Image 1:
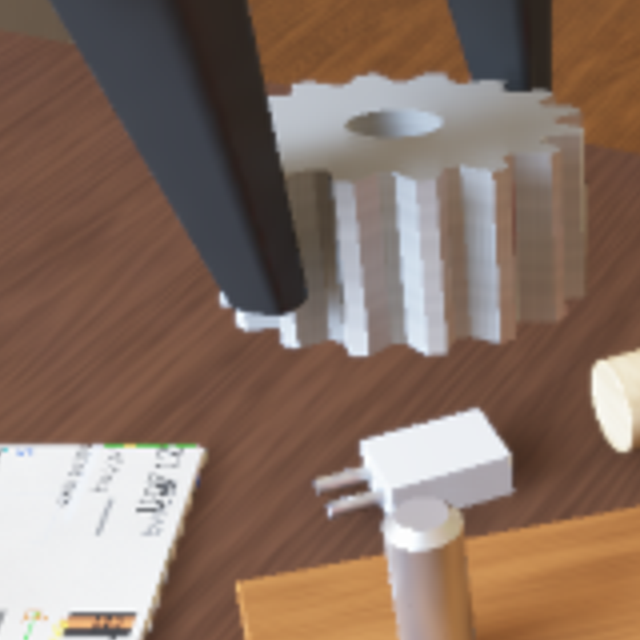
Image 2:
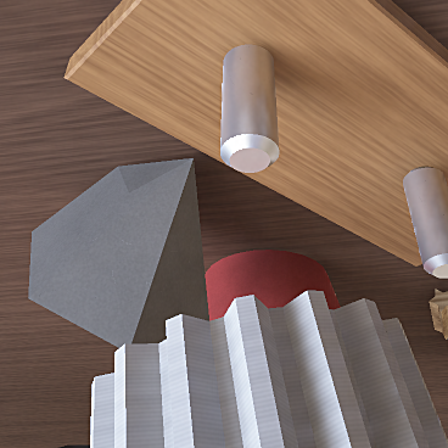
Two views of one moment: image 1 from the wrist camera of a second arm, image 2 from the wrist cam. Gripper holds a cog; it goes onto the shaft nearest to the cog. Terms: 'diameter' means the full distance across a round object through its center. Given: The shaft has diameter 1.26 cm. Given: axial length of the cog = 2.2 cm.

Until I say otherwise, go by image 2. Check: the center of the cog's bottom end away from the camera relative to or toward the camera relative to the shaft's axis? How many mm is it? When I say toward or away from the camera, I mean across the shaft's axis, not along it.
Away, 3 mm
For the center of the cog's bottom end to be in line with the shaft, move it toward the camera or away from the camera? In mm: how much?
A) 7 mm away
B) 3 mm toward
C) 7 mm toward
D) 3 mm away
B
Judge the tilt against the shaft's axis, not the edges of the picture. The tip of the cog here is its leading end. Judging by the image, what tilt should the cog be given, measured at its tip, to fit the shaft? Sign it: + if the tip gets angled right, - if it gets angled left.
10°
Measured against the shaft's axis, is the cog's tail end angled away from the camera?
No
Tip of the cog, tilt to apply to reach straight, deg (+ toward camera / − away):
5°
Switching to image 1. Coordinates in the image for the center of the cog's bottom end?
[406, 285]
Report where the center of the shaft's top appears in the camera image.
[421, 514]
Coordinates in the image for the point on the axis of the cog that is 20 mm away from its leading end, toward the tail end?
[395, 141]
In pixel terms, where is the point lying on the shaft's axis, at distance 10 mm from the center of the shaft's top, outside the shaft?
[414, 462]
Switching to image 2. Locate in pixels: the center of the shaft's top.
[249, 160]
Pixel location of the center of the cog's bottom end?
[252, 377]
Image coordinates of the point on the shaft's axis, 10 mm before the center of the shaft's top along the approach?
[250, 201]
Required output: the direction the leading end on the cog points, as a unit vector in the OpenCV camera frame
[-0.16, -0.64, 0.75]
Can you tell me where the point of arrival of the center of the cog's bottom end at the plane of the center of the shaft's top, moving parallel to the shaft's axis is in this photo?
[249, 168]
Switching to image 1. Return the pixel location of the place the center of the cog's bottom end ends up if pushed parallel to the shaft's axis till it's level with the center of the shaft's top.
[435, 519]
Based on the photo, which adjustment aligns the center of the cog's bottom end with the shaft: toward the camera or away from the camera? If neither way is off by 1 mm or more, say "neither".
Away
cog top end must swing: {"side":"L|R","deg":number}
{"side":"L","deg":3}
